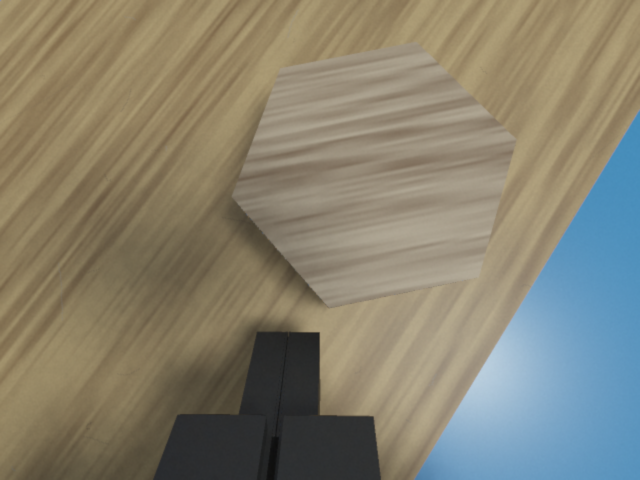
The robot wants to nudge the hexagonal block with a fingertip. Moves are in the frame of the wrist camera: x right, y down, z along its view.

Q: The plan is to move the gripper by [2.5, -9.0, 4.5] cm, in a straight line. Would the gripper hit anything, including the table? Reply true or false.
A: true

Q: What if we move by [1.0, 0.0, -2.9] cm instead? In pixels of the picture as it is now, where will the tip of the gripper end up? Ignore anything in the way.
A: [326, 404]

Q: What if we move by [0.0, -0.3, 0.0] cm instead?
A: [290, 352]

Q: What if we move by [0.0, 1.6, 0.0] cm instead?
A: [290, 422]

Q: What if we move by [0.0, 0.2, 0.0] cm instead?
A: [290, 372]

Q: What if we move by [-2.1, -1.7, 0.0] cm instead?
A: [215, 302]
